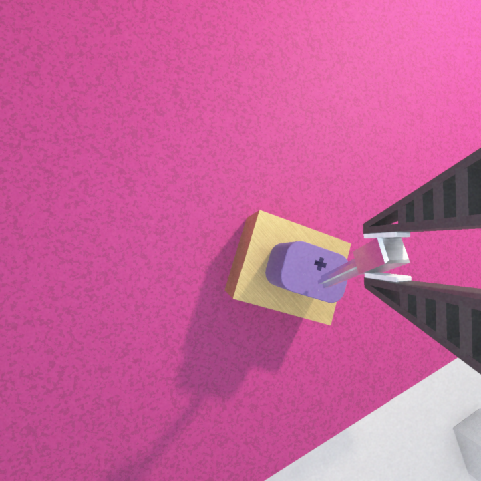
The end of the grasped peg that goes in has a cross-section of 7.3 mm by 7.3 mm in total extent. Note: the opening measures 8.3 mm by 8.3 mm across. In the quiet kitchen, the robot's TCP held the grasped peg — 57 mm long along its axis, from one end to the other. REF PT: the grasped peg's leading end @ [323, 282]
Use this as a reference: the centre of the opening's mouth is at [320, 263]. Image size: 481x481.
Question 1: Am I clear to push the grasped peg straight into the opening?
No. Swing the grasped peg's rear end 18° toward the bottom of the picture and 7° away from the viewer, pivoting on its tip. Turn it 18° clockwise, as seen from its rear end. Move the grasped peg 10.6 mm toward the top of the picture and 1.6 mm away from the viewer. Then guide it straight in.
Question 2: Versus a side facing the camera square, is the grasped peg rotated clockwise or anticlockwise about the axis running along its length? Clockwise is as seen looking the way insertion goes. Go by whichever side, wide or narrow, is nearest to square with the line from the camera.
clockwise
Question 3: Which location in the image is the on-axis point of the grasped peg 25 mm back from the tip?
[346, 271]
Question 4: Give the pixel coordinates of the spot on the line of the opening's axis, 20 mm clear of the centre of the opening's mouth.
[340, 265]
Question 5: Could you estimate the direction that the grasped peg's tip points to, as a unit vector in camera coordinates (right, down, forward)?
[-0.15, 0.37, 0.92]
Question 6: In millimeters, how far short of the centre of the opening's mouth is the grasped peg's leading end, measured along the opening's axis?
8.1 mm
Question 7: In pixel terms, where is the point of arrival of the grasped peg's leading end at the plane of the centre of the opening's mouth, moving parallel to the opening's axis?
[316, 280]
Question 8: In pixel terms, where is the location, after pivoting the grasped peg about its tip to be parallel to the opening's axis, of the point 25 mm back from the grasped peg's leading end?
[352, 288]
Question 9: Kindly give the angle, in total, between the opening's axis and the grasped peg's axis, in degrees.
19
